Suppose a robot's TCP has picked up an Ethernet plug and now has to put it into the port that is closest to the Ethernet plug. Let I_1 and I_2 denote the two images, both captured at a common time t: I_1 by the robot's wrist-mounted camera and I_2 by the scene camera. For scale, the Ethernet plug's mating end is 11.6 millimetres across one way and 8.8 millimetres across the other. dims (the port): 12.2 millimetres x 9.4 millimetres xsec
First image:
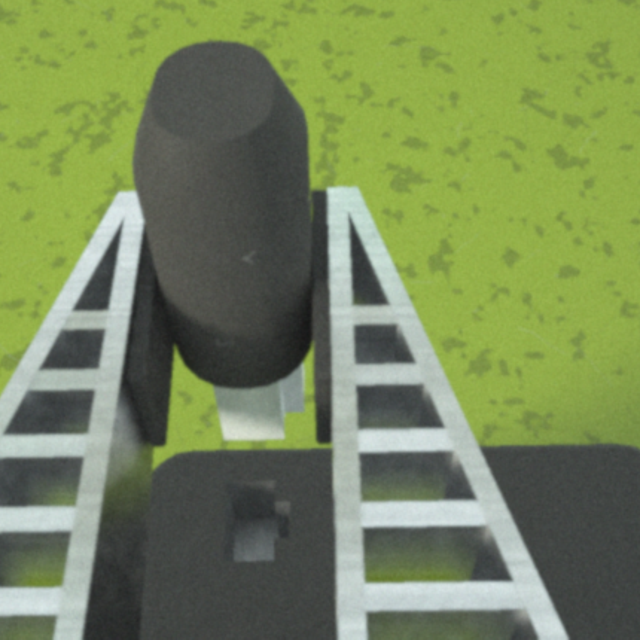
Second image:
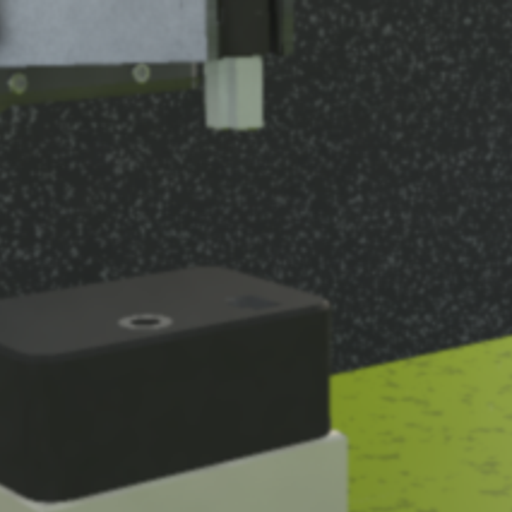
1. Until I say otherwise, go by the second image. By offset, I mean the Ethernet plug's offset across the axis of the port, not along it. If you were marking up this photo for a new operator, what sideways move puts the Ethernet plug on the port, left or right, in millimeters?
Right, 3.4 mm
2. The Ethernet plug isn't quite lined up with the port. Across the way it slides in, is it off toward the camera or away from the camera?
toward
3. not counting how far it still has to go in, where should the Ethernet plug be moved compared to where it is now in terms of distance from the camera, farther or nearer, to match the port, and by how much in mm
farther, 1.5 mm
